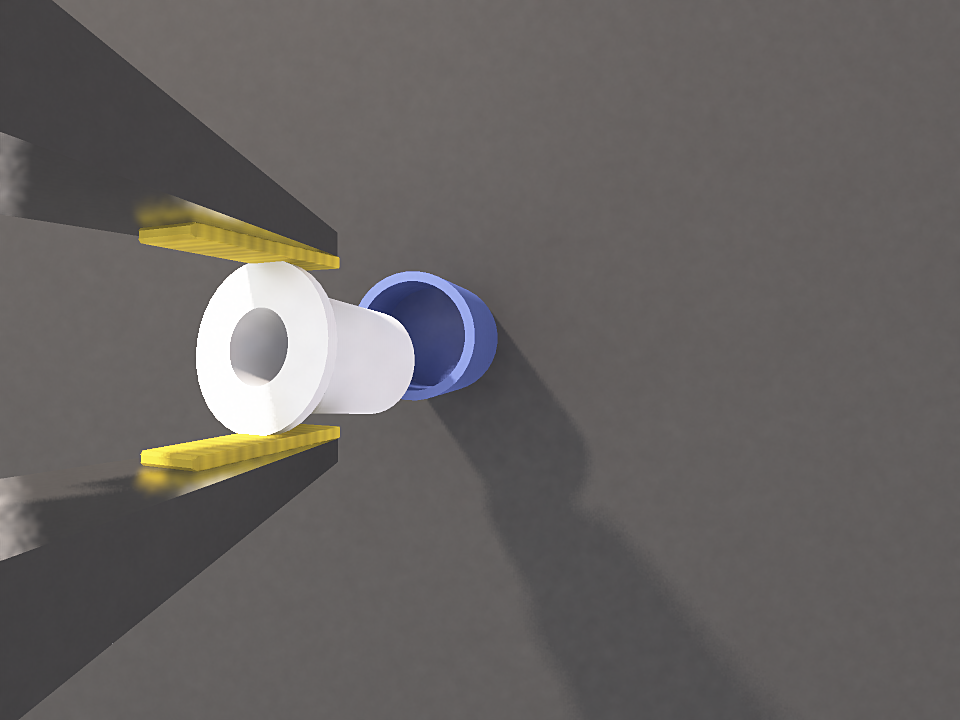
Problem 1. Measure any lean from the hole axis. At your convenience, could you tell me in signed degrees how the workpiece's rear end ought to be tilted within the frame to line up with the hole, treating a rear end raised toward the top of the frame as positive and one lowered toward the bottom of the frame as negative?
-6°
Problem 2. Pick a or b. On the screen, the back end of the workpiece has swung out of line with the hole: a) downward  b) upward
b
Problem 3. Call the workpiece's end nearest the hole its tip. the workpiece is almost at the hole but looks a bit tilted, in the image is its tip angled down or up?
its tip is angled down.
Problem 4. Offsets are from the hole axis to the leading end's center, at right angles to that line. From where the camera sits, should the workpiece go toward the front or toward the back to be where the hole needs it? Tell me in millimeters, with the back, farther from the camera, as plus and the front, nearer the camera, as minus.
-6.2 mm
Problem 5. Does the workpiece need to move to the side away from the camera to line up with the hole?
No
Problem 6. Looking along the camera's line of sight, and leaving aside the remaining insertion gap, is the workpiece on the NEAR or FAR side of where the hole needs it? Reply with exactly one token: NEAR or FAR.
FAR
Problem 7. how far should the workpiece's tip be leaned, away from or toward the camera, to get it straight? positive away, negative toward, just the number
+14°
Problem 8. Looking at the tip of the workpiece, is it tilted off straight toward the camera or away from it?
Toward
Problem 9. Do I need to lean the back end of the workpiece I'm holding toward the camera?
Yes.
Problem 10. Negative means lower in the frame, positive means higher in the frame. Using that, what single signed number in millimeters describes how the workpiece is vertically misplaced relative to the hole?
-5.5 mm
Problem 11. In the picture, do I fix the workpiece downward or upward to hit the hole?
Fix it upward in the picture.
